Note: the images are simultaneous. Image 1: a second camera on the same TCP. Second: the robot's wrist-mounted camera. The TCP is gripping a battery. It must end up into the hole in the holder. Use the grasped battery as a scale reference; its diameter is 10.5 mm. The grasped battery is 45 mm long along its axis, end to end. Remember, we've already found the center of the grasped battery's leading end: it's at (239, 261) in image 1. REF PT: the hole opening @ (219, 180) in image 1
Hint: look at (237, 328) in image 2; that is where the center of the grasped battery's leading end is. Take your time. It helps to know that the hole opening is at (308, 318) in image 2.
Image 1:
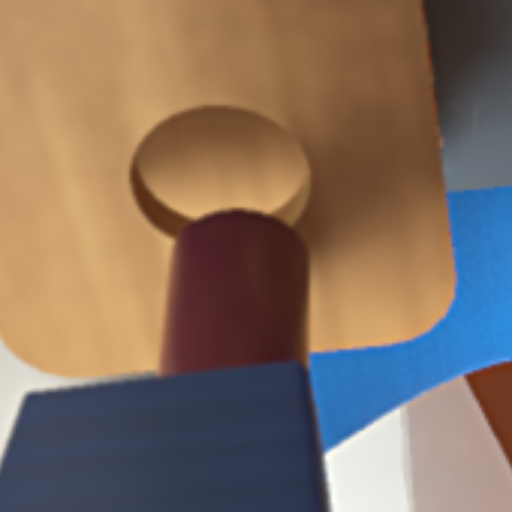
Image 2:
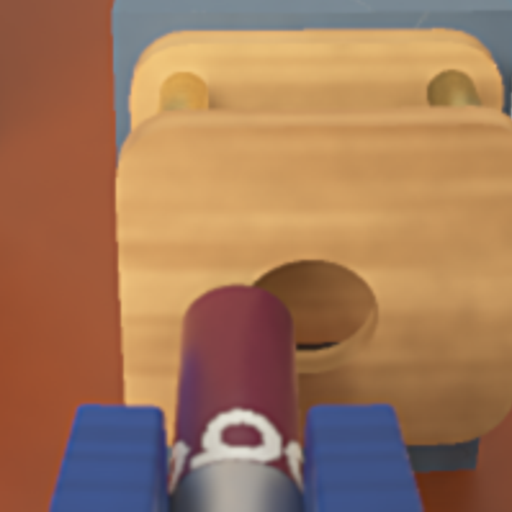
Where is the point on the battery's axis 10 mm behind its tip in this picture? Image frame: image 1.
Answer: (235, 349)
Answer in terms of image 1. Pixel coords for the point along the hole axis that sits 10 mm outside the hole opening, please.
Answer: (213, 265)
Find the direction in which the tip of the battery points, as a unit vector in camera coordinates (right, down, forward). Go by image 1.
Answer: [0.08, -0.75, 0.66]
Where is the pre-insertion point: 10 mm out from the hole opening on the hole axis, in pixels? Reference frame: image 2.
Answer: (313, 381)
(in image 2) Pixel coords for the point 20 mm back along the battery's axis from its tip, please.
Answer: (236, 466)
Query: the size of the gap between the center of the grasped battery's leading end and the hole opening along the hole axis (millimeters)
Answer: 1.2 mm
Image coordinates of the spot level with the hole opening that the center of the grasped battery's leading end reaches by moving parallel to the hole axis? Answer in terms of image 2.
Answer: (237, 321)
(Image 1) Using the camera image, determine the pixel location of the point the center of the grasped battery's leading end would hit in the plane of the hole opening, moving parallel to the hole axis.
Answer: (240, 251)
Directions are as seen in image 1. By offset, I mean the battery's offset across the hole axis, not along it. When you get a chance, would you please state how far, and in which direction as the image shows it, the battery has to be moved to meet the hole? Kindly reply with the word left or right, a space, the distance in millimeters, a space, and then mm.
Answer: left 1.9 mm
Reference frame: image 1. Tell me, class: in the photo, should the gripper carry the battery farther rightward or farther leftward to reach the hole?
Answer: It should carry it farther leftward.
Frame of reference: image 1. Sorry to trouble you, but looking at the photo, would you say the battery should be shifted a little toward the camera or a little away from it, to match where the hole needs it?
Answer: toward
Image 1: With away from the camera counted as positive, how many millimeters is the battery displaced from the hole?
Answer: 6.4 mm
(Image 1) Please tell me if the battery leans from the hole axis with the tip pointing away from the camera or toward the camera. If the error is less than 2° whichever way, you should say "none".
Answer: none
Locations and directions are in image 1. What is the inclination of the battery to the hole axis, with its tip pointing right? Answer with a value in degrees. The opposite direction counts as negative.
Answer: 0
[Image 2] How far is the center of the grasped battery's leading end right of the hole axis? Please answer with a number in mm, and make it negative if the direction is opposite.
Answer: -6.6
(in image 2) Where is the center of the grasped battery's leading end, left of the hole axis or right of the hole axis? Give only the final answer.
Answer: left
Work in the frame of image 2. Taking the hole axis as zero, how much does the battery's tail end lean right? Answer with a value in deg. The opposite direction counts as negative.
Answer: 0
